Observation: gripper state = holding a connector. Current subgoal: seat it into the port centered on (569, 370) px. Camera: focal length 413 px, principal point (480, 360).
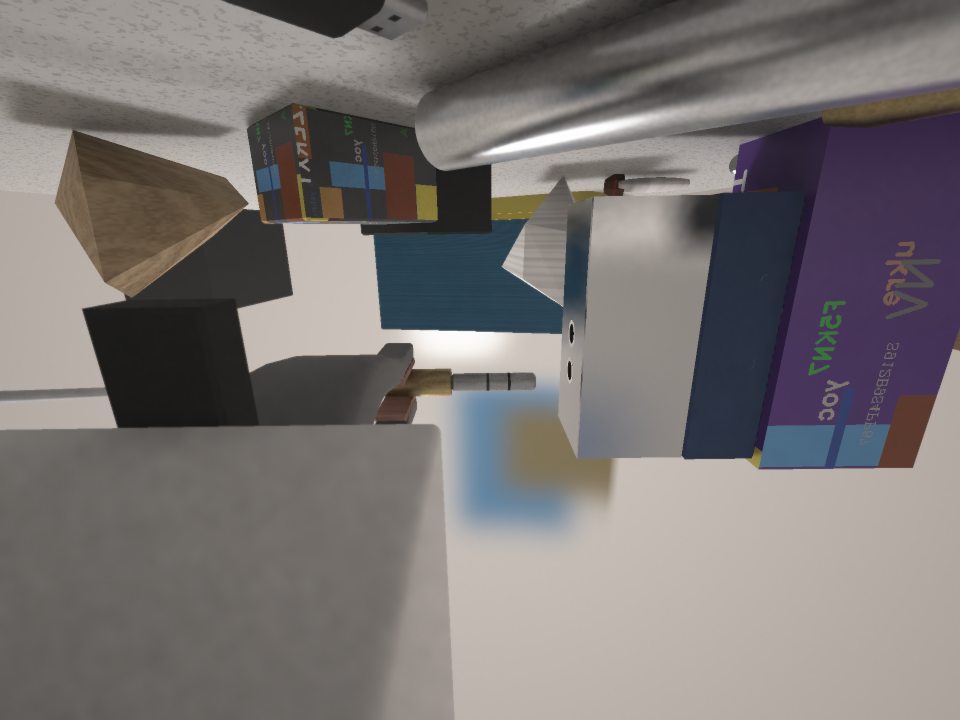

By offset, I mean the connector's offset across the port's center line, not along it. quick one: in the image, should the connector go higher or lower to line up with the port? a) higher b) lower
a
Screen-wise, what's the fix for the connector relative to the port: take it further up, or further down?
Take it further up on the screen.
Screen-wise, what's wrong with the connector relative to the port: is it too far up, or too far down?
It's too far down on the screen.
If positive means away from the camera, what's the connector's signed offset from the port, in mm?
+4 mm
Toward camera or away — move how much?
4 mm toward the camera.
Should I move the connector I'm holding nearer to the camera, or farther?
I should move it nearer.
